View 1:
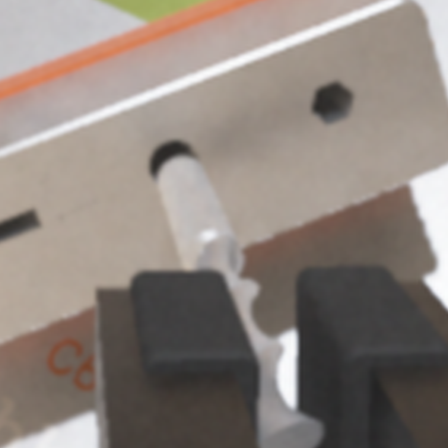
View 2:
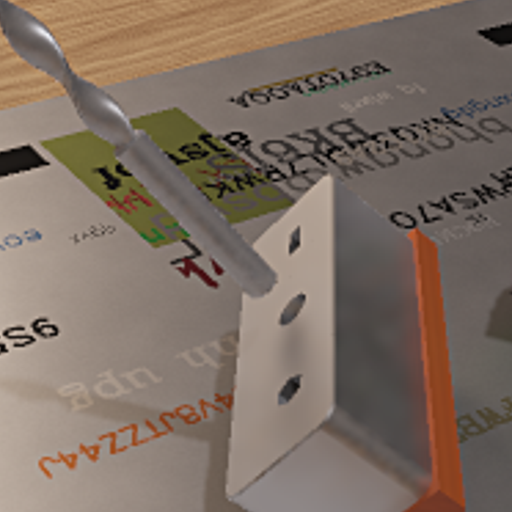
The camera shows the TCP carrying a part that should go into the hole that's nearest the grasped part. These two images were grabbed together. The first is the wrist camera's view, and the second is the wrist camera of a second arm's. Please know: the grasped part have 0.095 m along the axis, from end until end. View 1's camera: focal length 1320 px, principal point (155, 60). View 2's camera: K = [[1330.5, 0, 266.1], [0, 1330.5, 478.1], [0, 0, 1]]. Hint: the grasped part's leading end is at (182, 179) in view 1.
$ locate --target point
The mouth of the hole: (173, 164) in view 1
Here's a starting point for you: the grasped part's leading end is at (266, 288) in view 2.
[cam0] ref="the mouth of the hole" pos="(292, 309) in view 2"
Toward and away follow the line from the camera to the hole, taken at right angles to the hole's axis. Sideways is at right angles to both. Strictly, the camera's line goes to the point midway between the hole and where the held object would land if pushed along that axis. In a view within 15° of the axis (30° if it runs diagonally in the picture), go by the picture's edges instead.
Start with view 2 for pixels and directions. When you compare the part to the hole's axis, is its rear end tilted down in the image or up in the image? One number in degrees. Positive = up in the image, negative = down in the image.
9
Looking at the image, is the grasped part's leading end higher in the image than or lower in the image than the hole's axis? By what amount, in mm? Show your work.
Leading end at (266, 288), hole at (292, 309)
Gap along the axis ≈ 7.7 mm
Pushed straight in, it lands at (293, 308)
Its miss has a component of 1.5 px up in the image
Scale that way ≈ 4.73 px/mm
Offset = 1.5 / 4.73 = 0.3 mm
=> higher, 0.3 mm
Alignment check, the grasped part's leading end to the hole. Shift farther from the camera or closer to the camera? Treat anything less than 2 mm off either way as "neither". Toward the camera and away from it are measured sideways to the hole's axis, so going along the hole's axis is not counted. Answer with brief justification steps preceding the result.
View 2: leading end at (266, 288), hole at (292, 309)
View 1: leading end at (182, 179), hole at (173, 164)
Let g be the gap along the axis, d the offset away from view 2's camera, and s the offset downward in view 2
s ≈ -0.3 mm
In view 2 it looks 7.1 mm out along the axis: 0.93 g + 0.37 d = 7.1
In view 1 it looks 0.0 mm across the axis (right is positive): -0.94 d + 0.35 s = 0.0
Solving: g = 7.7 mm, d = -0.1 mm
=> neither
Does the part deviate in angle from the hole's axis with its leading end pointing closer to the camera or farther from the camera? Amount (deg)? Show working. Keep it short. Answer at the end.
If it were straight, the part would be seen about 70° from end-on
It's seen about 69° from end-on
Its rear end leans 70 - 69 = 1° closer to the camera, so its leading end points farther from the camera
=> farther, 1°
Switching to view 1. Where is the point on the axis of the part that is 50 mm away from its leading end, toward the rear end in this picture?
(220, 280)
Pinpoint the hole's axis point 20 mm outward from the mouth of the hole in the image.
(198, 211)
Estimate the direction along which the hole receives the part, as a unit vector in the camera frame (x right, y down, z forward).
[-0.17, -0.26, 0.95]
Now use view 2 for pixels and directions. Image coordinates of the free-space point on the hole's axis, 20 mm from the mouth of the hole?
(220, 255)
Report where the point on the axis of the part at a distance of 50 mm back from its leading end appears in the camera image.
(99, 112)
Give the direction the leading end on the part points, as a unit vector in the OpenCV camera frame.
[0.64, 0.61, 0.46]
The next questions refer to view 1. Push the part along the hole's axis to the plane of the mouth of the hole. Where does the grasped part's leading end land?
(173, 162)
